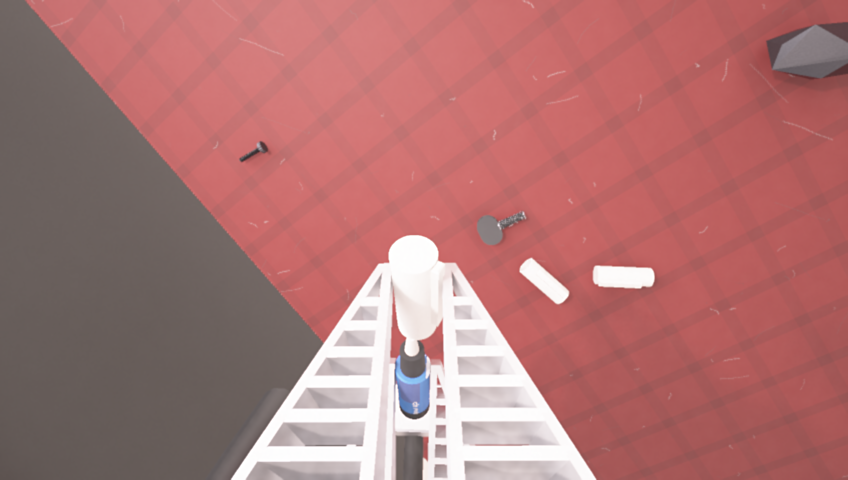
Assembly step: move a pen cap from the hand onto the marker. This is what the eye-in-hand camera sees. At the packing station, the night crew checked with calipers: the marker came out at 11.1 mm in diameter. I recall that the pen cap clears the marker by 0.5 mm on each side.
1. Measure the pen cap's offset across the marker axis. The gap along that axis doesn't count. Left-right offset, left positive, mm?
-2 mm
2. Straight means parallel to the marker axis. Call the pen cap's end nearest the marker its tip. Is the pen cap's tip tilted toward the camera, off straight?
No.
